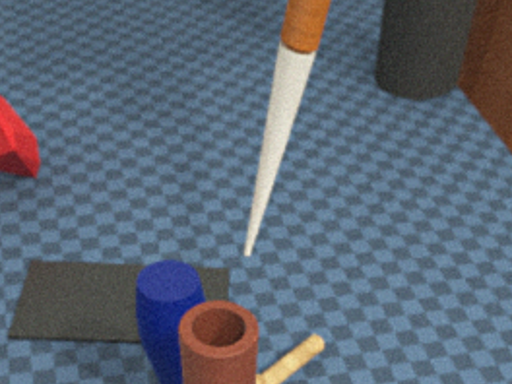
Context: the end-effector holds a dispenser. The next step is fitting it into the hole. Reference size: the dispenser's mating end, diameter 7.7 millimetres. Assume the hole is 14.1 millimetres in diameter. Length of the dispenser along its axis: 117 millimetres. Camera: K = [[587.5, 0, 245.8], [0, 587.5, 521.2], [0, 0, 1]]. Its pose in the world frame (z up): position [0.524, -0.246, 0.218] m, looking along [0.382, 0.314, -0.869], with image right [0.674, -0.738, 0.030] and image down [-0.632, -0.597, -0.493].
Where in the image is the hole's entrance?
(218, 327)
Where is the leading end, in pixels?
(246, 254)
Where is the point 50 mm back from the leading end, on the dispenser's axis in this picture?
(300, 35)
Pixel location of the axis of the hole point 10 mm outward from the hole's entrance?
(218, 295)
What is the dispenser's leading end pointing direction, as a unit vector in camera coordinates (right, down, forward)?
[-0.22, 0.52, 0.82]
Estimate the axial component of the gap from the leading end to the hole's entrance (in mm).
3 mm
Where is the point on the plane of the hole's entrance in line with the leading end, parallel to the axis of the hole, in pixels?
(246, 263)
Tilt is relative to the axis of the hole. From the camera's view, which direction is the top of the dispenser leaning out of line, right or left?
Right
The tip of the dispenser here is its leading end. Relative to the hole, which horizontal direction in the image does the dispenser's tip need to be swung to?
Right
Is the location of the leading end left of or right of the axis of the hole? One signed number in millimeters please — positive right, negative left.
7
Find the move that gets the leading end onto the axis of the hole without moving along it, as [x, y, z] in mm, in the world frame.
[-23.4, -11.8, 0.0]
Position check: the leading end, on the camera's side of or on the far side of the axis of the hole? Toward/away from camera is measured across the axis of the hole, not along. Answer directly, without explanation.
Far side
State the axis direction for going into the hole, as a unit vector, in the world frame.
[0.00, 0.00, -1.00]
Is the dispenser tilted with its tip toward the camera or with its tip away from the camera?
It's tilted 2.9° with its tip toward the camera.
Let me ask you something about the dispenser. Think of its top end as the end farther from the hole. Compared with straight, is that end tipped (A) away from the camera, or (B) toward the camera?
A
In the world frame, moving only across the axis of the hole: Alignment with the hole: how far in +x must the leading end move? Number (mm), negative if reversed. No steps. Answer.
-23
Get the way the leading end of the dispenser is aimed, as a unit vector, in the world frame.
[-0.17, 0.11, -0.98]
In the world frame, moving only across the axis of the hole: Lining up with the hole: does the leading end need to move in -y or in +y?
-y
